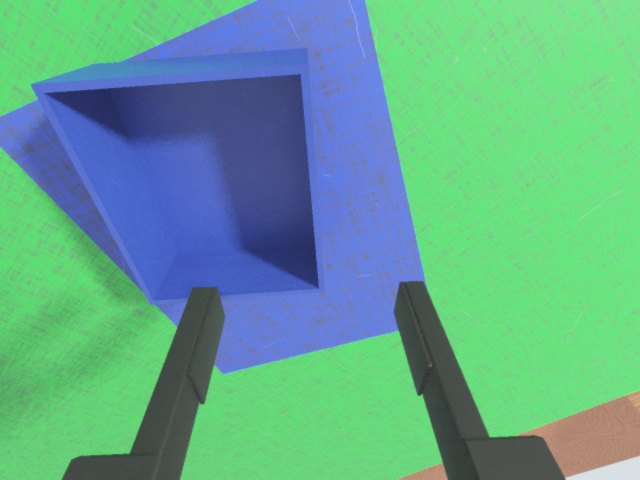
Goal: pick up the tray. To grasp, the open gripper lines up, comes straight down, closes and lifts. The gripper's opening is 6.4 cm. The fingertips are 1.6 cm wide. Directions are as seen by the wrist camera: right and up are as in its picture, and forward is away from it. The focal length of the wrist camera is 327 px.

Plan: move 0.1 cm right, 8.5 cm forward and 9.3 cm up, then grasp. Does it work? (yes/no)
yes

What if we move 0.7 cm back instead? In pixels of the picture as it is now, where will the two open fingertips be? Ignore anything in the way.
(215, 306) and (401, 300)

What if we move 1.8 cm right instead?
(271, 302) and (444, 296)
